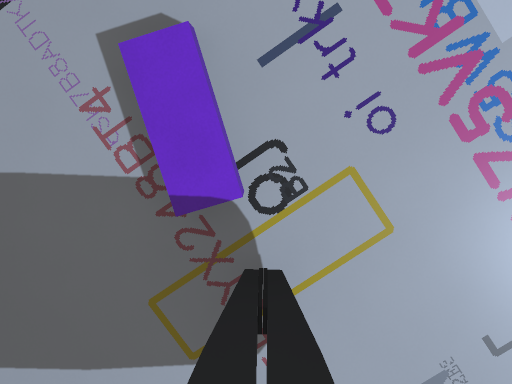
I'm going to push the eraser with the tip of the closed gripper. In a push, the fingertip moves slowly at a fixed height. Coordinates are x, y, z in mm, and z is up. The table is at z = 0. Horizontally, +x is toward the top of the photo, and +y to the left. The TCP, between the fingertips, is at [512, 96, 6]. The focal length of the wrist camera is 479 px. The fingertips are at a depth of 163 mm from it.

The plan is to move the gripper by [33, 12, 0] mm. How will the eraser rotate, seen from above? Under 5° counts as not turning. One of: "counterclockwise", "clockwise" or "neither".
neither
